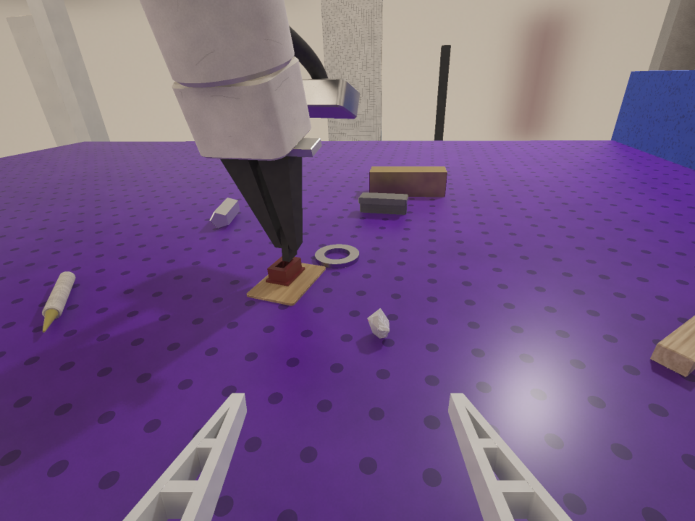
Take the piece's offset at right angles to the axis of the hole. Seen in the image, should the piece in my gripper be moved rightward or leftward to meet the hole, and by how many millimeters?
Leftward, 5 mm
